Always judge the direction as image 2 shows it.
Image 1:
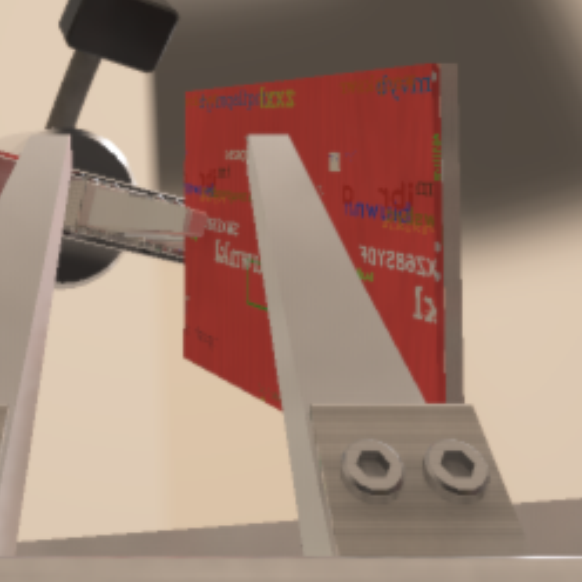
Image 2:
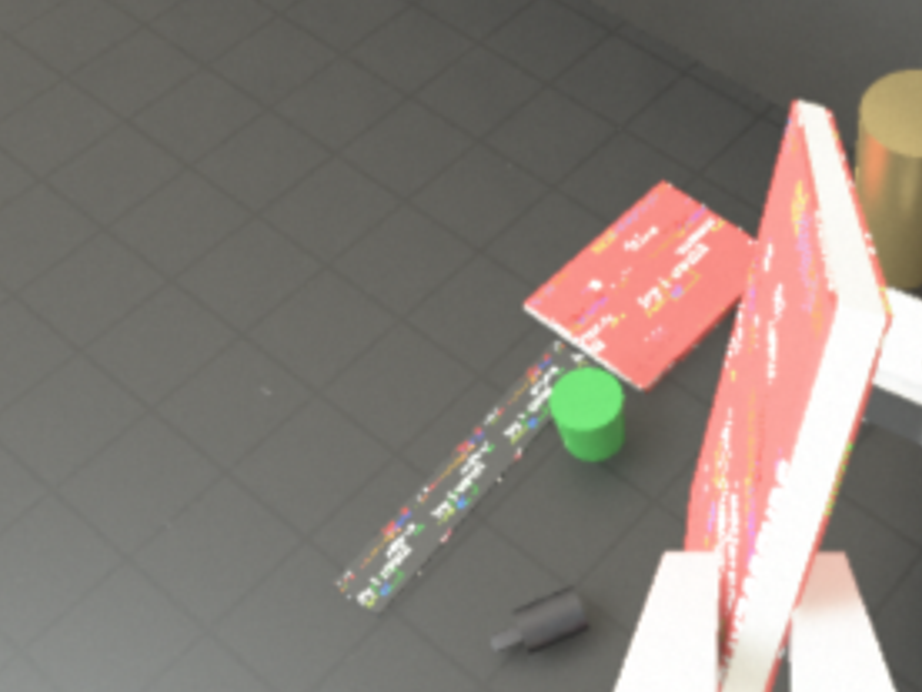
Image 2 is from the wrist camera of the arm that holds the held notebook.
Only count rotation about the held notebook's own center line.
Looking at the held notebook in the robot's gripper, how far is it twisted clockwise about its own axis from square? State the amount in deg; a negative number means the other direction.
14

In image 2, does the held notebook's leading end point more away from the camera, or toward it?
Away
